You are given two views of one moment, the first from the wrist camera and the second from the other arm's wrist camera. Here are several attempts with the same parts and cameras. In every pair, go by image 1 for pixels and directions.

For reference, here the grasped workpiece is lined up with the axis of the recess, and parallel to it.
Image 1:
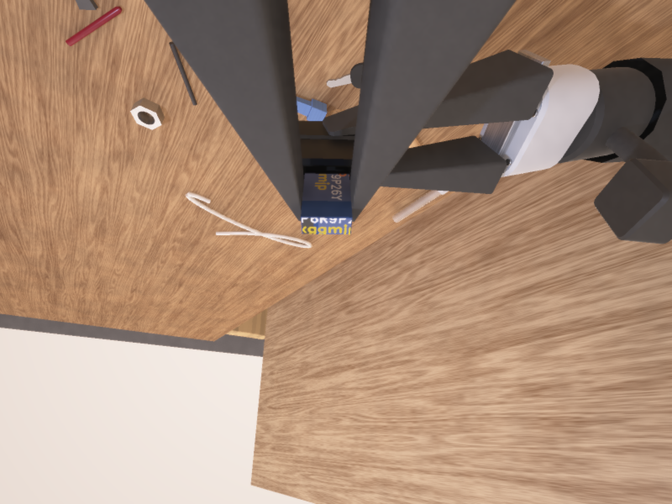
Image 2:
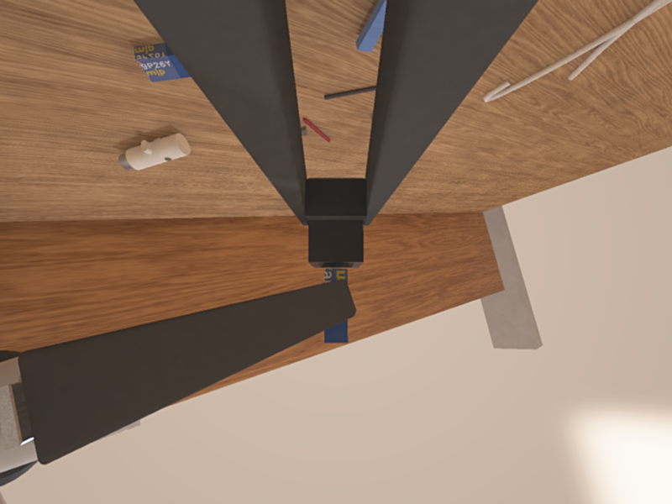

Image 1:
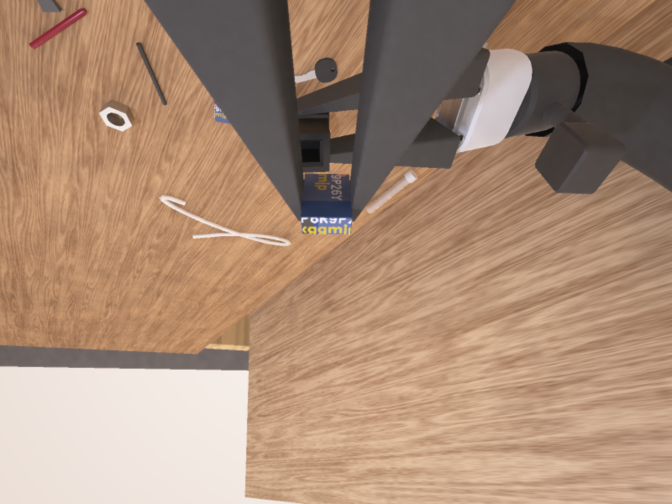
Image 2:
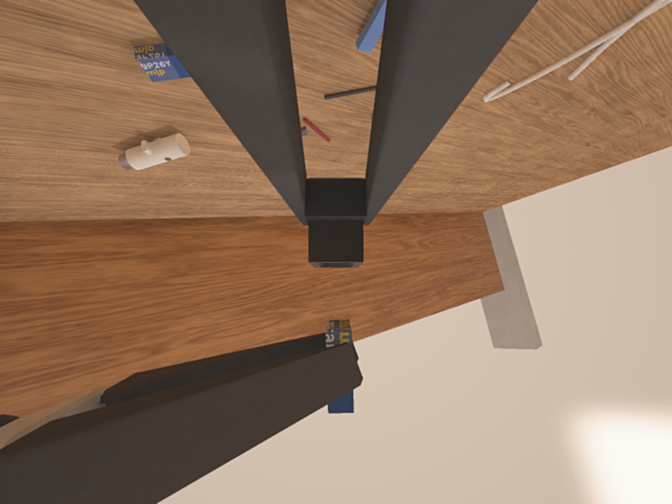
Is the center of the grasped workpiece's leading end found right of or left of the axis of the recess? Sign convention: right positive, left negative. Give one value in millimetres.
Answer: 14.0
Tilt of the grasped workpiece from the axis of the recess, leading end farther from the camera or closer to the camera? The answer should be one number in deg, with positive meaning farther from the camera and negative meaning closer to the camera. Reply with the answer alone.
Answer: -1
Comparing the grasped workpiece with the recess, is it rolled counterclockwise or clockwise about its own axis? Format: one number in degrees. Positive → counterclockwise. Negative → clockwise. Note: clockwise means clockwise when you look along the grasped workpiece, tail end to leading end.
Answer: 0
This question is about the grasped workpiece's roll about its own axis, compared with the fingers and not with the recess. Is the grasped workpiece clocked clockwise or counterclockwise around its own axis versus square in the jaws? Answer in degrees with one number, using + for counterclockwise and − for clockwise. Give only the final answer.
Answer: 0
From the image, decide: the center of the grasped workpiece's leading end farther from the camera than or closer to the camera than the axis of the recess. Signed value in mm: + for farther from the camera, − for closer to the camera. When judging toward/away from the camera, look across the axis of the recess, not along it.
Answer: 2.2

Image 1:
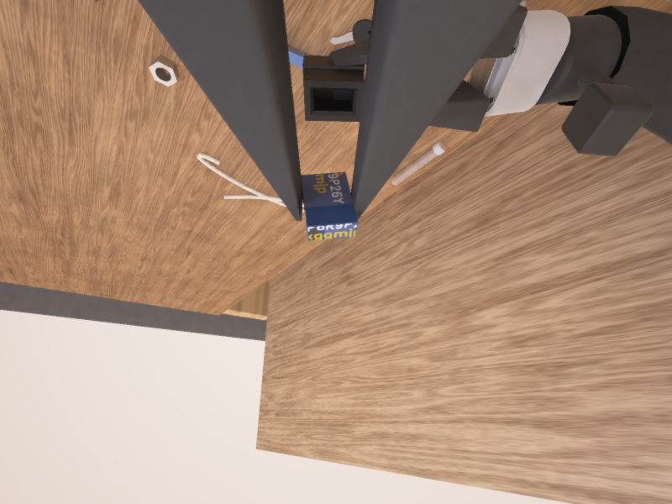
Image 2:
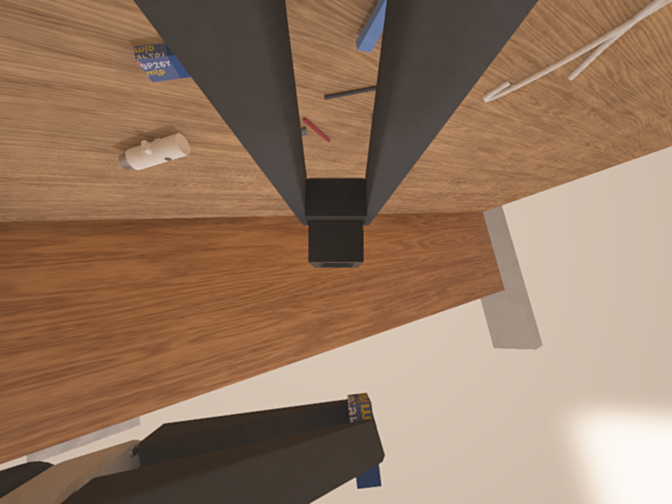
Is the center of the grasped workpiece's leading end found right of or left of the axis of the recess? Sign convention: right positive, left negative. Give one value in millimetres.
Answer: -5.6
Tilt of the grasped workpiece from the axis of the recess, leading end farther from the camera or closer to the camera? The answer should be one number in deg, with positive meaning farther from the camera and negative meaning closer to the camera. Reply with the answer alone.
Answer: -6
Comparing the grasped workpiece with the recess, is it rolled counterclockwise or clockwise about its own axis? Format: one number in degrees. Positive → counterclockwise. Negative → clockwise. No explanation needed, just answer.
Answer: 0
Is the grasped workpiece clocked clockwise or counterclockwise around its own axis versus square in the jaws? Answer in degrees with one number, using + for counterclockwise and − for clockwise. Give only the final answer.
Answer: 0
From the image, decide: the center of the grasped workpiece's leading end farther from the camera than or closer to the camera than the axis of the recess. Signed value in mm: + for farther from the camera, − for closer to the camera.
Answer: 11.0
